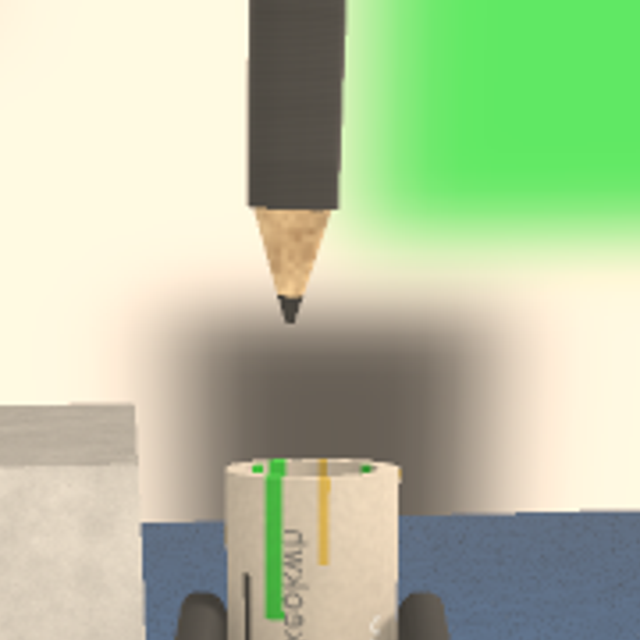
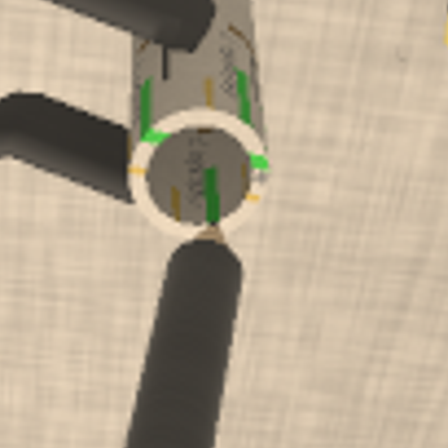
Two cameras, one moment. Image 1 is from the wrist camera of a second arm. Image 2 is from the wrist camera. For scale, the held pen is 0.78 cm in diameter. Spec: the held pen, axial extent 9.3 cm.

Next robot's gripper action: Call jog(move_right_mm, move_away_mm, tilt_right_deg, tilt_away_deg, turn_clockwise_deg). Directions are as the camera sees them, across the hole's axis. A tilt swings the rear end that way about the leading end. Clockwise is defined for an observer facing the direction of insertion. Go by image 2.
jog(-1.4, 1.6, 8, 1, 0)
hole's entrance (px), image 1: (312, 468)
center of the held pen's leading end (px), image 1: (289, 322)
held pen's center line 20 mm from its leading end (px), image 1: (296, 70)
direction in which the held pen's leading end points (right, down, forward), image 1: [-0.03, 0.93, 0.38]
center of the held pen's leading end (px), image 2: (214, 223)
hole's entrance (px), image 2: (199, 176)
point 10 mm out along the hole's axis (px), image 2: (201, 225)
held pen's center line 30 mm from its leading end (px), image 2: (179, 398)
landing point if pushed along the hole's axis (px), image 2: (211, 162)
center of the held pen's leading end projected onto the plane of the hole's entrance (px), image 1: (290, 467)
